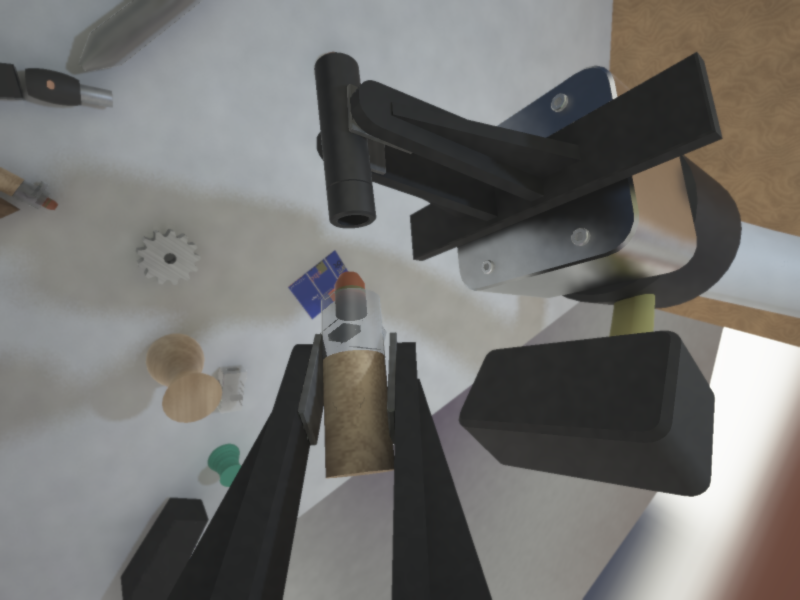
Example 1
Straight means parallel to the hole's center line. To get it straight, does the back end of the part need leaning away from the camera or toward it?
Away from the camera

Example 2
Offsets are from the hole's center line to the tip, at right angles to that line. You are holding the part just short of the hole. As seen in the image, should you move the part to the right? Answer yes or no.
Yes

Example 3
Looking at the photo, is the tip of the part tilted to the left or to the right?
To the right.

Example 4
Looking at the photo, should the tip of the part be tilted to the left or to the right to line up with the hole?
To the left.
